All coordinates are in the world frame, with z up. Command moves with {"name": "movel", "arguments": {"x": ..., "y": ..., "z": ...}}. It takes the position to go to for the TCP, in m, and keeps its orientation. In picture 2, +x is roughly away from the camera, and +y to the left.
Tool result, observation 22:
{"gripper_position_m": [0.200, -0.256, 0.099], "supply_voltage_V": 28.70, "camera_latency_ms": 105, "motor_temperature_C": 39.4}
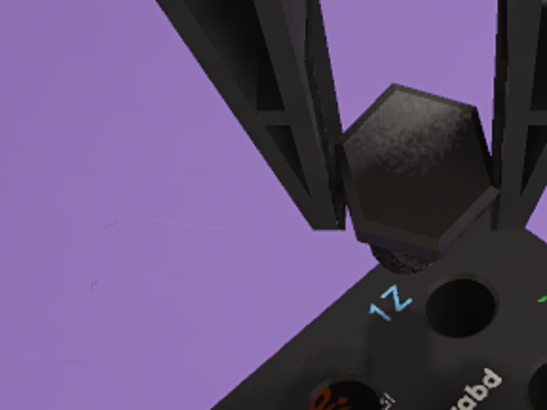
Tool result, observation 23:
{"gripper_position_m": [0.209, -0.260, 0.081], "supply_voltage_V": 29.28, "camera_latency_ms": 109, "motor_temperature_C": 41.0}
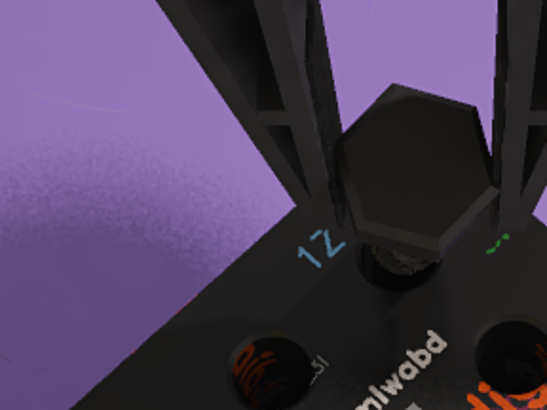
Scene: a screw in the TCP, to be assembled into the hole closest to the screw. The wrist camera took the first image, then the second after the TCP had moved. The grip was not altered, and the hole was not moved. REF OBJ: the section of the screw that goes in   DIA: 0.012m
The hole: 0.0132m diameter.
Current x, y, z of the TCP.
[0.209, -0.260, 0.081]
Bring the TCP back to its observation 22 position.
{"name": "movel", "arguments": {"x": 0.200, "y": -0.256, "z": 0.099}}
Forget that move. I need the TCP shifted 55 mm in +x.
{"name": "movel", "arguments": {"x": 0.264, "y": -0.260, "z": 0.081}}
